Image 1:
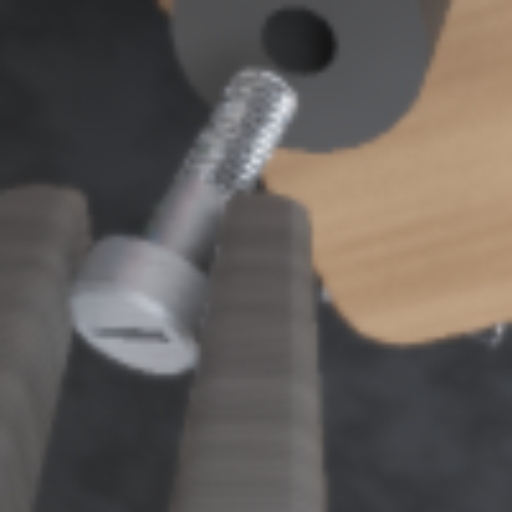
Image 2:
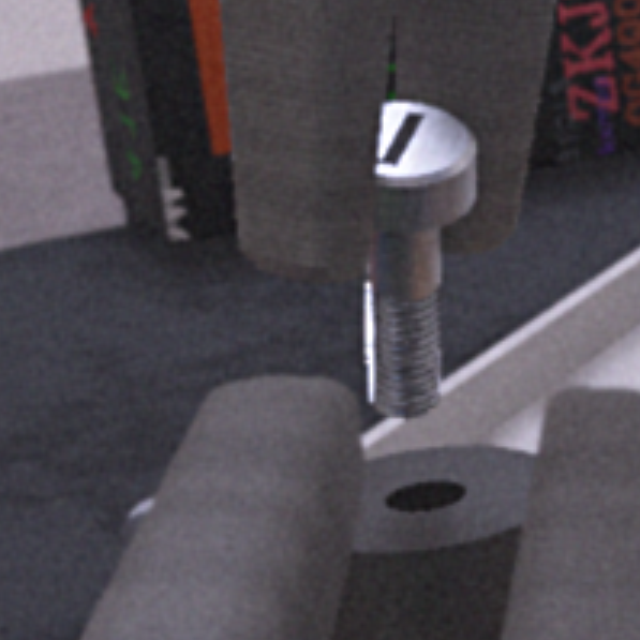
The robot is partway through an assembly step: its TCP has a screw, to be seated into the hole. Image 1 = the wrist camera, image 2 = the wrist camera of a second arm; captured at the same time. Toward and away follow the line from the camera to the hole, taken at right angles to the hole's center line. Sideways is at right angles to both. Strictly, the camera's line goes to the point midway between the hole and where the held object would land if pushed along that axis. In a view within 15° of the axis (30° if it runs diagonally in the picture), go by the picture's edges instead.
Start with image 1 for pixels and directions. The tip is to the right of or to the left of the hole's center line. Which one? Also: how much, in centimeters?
0.05 cm left
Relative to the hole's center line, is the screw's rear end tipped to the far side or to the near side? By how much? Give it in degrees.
21° to the far side
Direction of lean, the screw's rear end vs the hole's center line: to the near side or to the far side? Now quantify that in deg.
21° to the far side
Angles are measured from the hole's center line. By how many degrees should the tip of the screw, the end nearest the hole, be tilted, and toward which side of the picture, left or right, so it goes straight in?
3° to the left
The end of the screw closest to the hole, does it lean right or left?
It leans right.
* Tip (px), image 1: (266, 91)
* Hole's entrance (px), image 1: (298, 41)
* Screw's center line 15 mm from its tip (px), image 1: (173, 253)
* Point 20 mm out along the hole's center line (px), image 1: (226, 190)
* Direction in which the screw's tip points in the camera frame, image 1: [0.36, -0.75, 0.55]
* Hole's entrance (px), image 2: (425, 496)
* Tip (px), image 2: (405, 398)
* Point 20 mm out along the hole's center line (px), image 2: (387, 226)
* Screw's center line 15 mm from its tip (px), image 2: (403, 222)
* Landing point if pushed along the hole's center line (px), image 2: (419, 498)
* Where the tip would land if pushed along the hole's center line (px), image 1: (291, 39)
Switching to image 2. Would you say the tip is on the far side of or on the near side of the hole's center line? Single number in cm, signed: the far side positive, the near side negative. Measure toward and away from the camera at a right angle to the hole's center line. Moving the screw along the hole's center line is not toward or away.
-0.03
